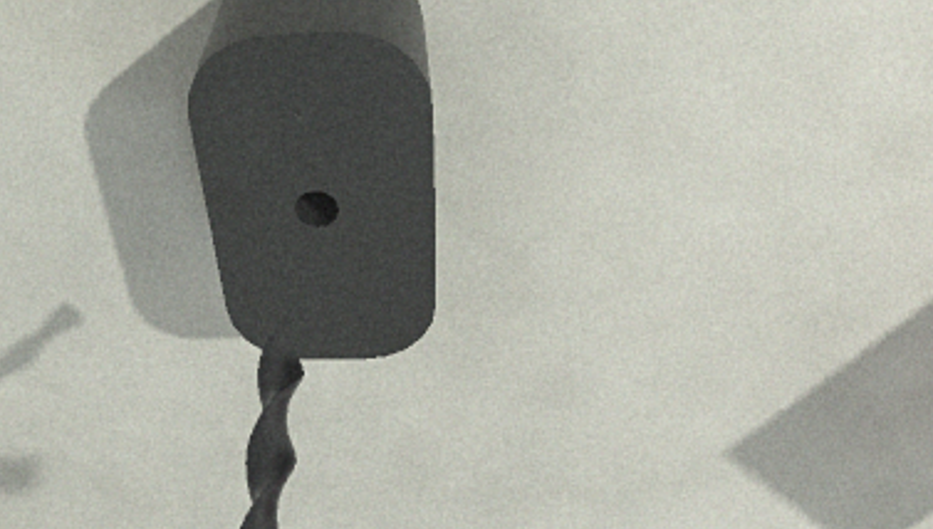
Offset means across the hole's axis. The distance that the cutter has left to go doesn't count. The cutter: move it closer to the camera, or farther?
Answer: Closer
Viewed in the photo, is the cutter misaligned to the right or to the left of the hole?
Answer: Left
